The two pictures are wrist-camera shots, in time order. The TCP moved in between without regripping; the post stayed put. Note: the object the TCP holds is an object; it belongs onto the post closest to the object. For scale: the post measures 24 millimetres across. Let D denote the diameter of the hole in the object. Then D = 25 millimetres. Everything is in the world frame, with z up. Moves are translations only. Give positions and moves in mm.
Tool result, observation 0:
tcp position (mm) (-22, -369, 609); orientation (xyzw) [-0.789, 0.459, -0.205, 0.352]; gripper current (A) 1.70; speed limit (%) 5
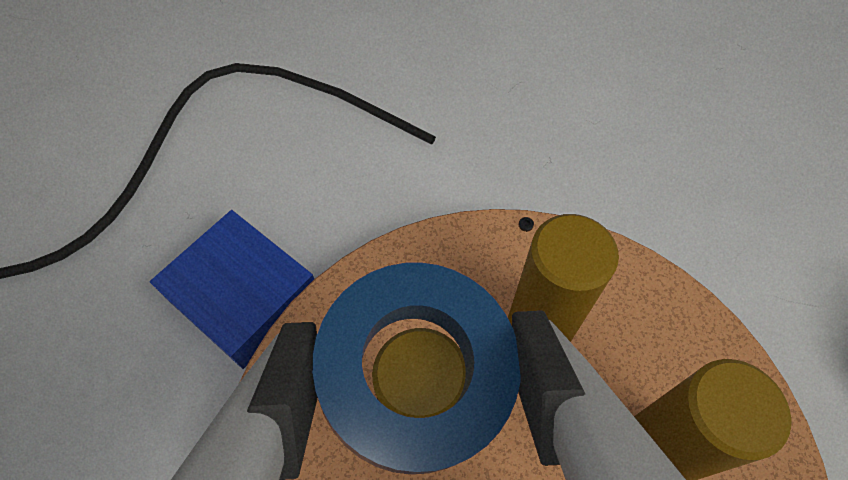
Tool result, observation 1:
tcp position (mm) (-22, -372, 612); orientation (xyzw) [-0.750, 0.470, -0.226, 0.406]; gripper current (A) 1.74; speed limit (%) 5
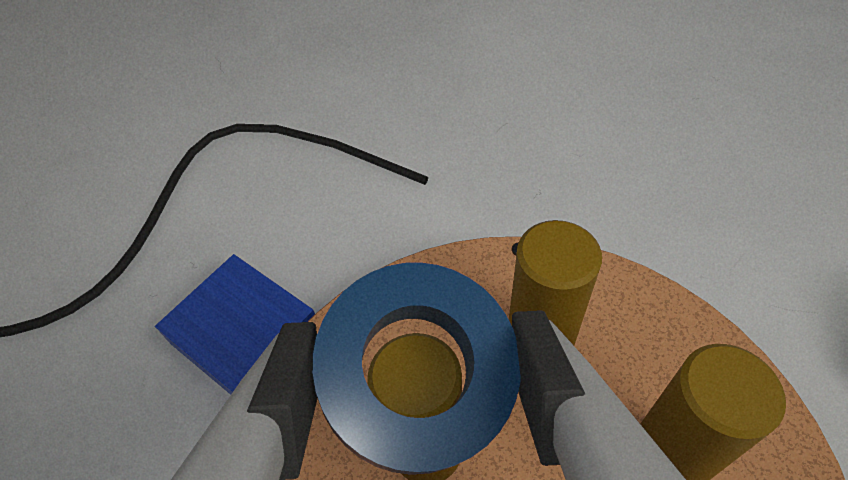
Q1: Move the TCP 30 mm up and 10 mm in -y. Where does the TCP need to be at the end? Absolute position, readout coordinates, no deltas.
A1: (-22, -382, 642)

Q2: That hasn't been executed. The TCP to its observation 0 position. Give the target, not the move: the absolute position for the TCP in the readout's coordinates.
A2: (-22, -369, 609)
